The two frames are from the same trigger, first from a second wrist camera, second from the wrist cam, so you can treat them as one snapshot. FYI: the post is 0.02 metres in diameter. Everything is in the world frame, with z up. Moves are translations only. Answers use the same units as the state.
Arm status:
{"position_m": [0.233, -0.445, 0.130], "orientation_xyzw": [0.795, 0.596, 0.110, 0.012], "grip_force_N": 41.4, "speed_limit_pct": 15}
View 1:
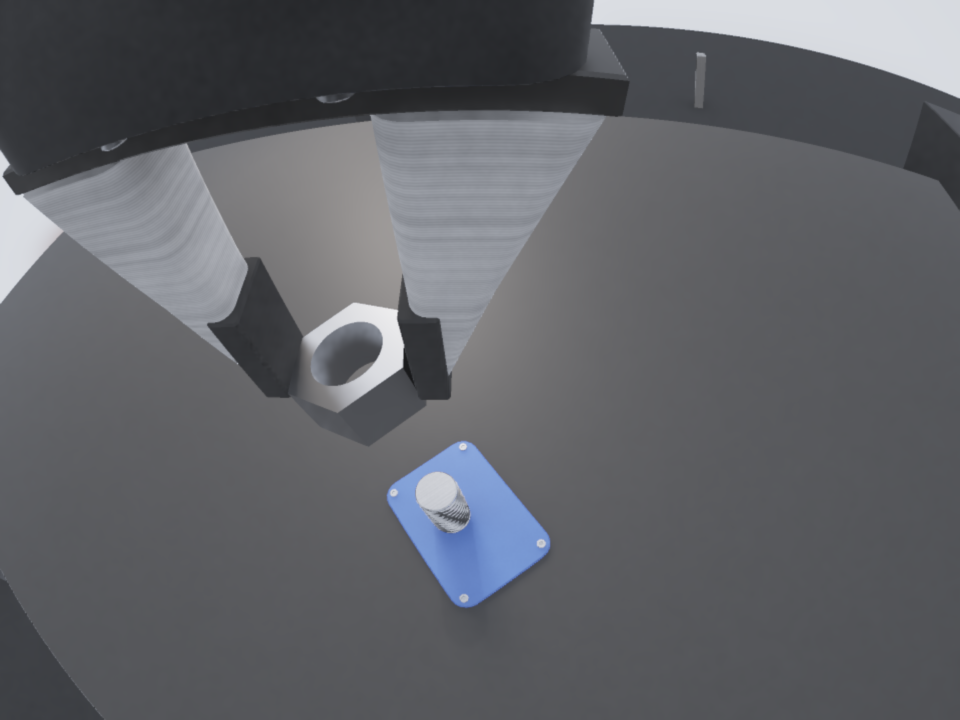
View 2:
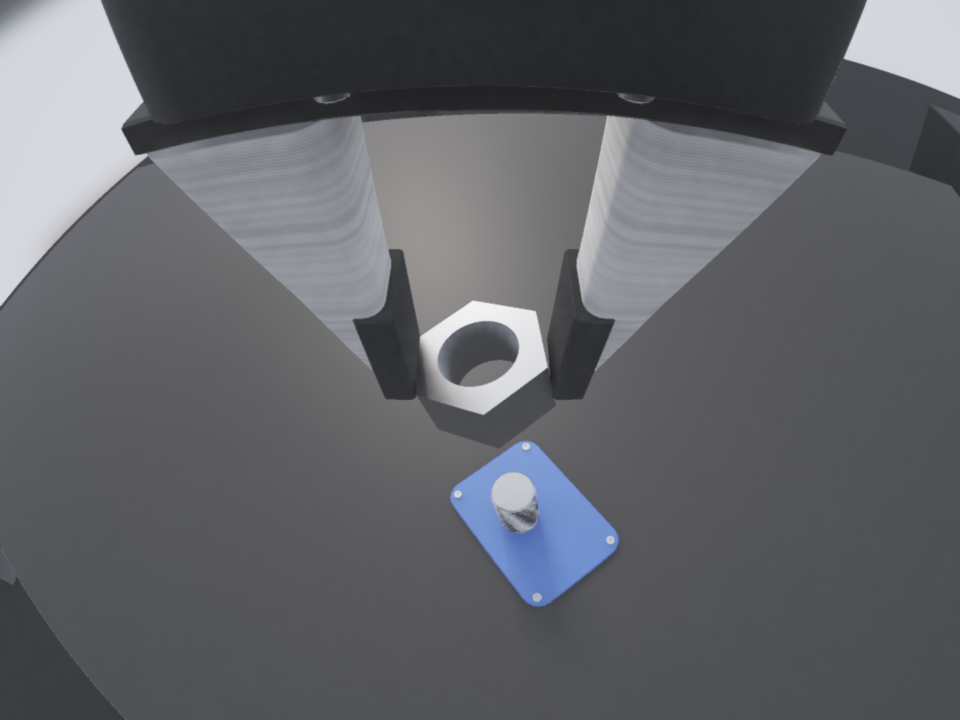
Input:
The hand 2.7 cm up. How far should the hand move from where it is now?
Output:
[0.000, 0.000, 0.027]

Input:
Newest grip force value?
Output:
41.4 N
